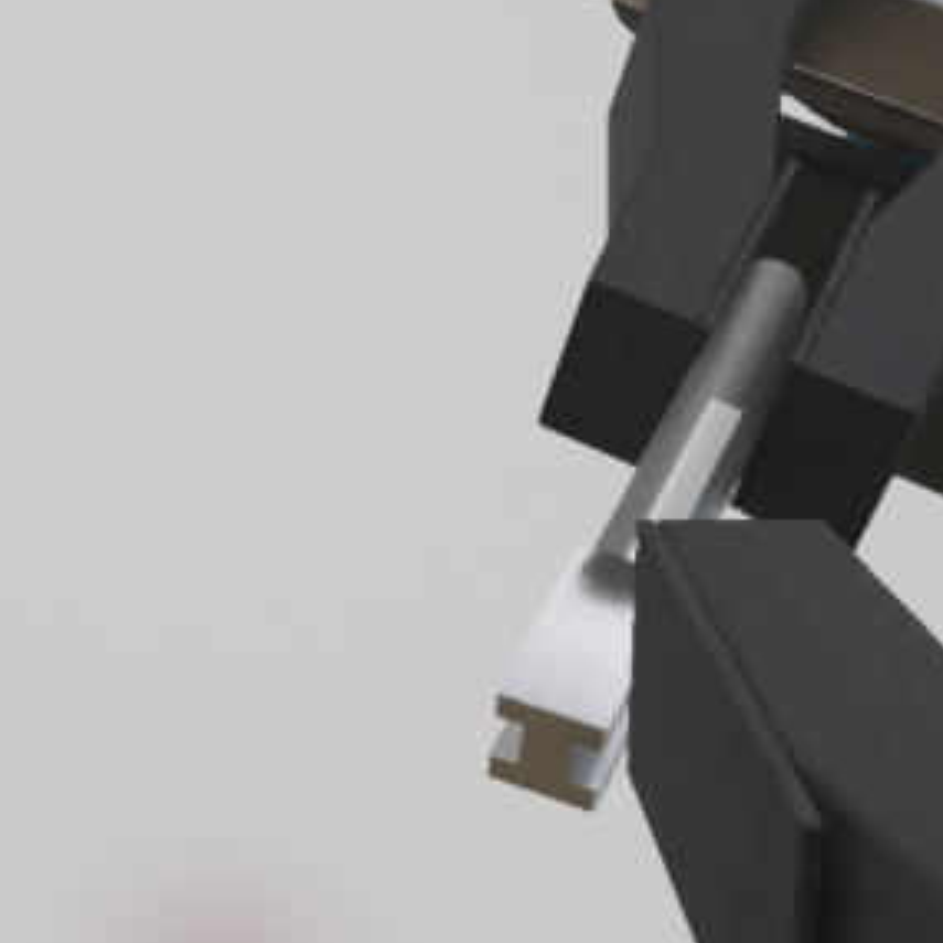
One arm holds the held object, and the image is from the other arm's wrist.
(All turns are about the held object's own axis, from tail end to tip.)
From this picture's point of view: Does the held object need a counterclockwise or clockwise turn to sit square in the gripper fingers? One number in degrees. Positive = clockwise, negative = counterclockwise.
10

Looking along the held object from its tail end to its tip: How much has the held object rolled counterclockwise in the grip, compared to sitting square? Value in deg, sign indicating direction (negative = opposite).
-10
